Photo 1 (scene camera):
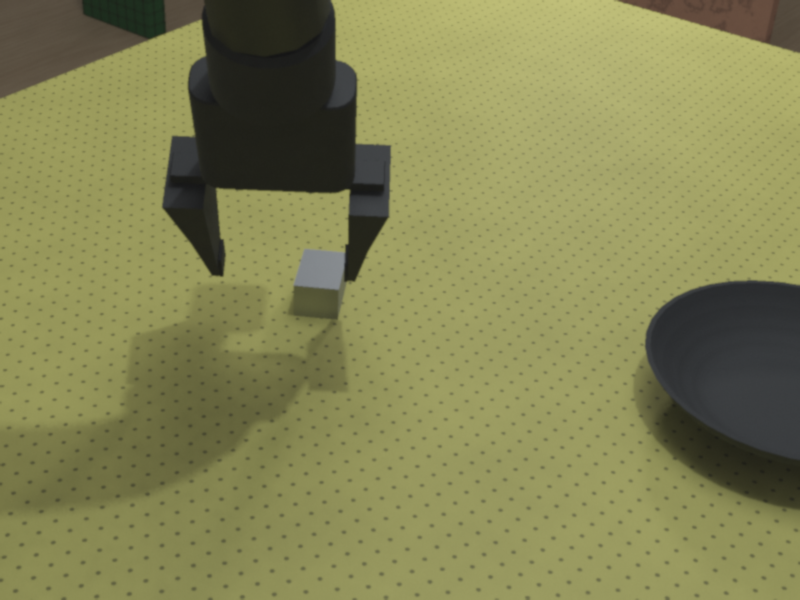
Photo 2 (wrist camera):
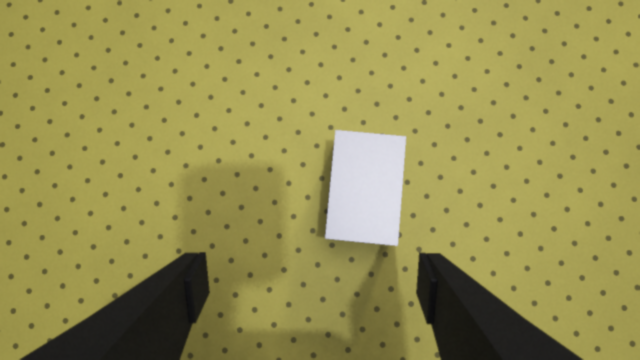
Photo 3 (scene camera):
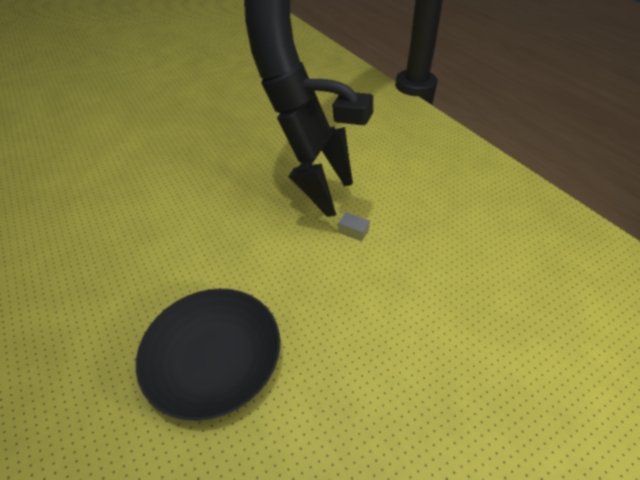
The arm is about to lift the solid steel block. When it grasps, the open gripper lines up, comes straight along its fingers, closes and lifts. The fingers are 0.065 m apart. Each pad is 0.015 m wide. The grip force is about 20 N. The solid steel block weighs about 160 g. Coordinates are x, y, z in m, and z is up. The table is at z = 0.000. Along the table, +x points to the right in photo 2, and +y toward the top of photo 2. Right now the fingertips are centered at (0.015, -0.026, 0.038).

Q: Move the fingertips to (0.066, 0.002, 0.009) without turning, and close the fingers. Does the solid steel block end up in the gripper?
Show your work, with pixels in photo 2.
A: Open fingertips: (361, 191) and (532, 191)
Their height above the table: 0.009 m
Way in: a finger hits the solid steel block at (363, 223).
Answer: No
